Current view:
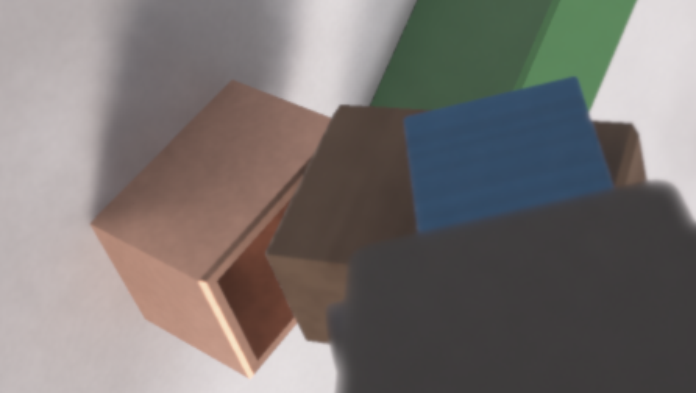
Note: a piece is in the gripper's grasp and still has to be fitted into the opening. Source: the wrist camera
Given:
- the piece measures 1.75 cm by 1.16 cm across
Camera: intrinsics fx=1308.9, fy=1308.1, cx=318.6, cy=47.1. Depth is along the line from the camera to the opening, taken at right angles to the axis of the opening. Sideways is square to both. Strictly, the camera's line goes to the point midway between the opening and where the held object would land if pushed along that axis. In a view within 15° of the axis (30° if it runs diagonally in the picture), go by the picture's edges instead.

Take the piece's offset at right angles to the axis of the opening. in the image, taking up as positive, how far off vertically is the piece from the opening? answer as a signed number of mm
+3 mm
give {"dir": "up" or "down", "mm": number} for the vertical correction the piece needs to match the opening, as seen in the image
{"dir": "down", "mm": 3}
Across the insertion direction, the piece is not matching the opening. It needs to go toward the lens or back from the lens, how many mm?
Back from the lens, 6 mm.
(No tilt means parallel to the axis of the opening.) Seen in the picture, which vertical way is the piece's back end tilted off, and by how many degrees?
Up, 16°
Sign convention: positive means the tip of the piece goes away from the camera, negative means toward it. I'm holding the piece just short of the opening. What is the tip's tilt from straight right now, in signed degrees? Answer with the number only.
-8
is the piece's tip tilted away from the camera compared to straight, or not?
no
